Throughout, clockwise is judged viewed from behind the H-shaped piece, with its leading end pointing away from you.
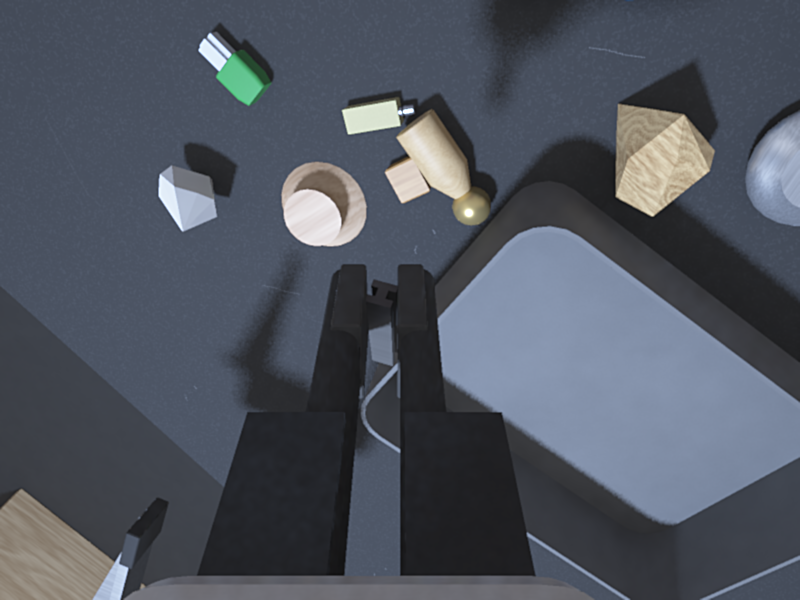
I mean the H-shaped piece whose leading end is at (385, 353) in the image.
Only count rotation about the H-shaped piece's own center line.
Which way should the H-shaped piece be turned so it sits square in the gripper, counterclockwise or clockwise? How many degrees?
17° counterclockwise
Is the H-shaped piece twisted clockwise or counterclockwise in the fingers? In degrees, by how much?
17° clockwise
